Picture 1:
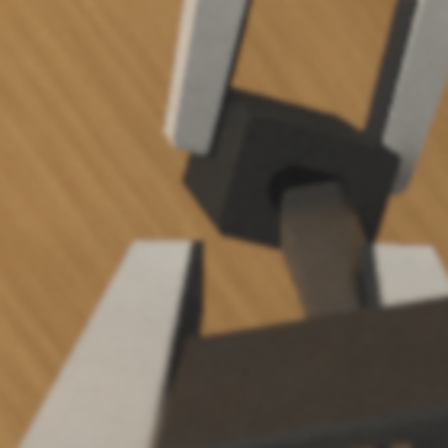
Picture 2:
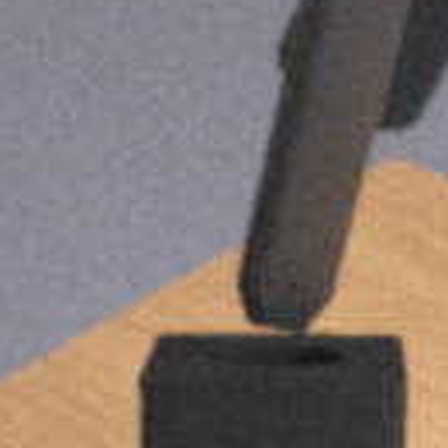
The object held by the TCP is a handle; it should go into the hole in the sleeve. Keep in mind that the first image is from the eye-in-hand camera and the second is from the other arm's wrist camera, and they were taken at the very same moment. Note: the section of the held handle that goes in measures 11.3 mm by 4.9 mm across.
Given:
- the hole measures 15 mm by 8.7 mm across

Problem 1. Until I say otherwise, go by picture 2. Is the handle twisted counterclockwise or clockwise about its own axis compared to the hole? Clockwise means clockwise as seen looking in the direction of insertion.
counterclockwise

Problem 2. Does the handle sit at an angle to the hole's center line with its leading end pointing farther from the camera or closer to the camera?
farther

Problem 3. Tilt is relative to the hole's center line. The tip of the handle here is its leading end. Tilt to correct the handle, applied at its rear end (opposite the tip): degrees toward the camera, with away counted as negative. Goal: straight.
-2°

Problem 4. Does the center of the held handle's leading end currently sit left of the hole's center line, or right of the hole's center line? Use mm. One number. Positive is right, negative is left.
0.0

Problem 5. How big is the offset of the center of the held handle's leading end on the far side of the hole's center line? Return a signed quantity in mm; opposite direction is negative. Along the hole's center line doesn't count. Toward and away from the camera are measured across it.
-0.4

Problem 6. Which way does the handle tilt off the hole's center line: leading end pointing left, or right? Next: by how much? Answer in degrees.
left, 13°

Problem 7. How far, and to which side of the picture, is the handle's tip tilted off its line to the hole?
13° to the left

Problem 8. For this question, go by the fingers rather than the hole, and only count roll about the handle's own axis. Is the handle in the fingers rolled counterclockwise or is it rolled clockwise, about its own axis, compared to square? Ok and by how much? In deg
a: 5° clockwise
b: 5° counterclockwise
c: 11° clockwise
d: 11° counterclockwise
d
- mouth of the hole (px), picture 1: (310, 194)
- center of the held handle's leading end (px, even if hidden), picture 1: (315, 196)
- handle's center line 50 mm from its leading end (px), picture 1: (322, 246)
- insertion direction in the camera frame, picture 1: [-0.20, -0.19, 0.96]
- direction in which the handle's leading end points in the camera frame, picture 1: [0.02, -0.11, 0.99]
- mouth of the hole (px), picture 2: (275, 356)
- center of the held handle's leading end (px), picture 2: (275, 326)
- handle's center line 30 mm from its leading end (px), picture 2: (344, 47)
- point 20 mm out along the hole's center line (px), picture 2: (275, 170)
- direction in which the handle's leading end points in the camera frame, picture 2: [-0.22, 0.92, 0.32]
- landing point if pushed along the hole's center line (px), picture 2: (275, 357)
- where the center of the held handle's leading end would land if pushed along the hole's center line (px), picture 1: (310, 192)
